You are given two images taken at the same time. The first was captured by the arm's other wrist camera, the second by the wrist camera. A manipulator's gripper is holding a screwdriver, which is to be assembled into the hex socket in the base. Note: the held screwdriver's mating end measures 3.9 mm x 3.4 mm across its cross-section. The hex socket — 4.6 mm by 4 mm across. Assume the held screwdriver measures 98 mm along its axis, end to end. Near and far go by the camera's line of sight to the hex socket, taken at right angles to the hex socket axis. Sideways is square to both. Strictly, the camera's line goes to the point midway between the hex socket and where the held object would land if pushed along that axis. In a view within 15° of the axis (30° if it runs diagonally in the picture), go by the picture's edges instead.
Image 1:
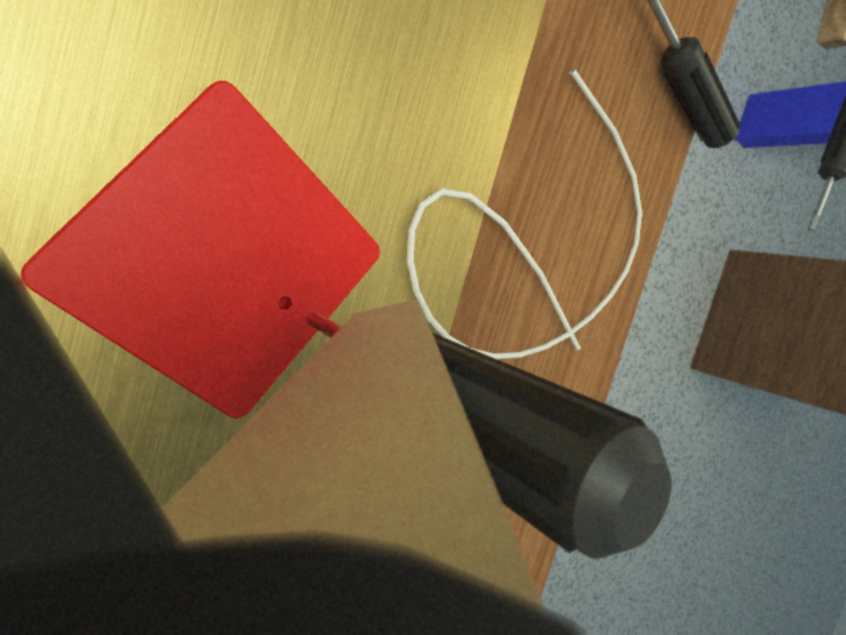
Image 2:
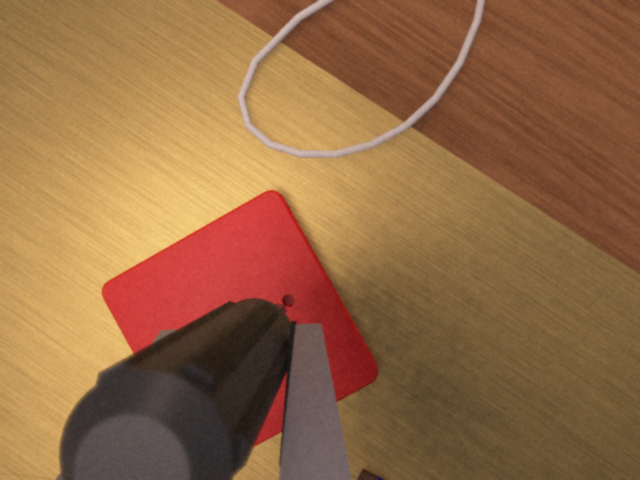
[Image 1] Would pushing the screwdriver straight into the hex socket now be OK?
Not yet. Roll the screwdriver 7.9° counterclockwise, as seen from its back end. Then guide it straight in.
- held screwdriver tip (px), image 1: (312, 318)
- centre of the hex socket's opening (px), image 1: (285, 303)
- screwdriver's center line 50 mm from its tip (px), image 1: (412, 375)
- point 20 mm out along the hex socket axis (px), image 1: (309, 316)
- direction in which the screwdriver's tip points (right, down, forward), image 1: [-0.55, -0.21, 0.81]
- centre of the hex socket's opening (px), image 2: (288, 300)
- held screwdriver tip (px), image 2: (280, 309)
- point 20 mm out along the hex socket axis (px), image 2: (280, 309)
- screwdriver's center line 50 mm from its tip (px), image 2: (244, 349)
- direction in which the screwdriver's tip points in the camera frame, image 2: [0.05, -0.01, 1.00]
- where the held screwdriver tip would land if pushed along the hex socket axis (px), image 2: (288, 300)
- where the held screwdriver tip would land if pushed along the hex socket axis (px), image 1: (285, 303)
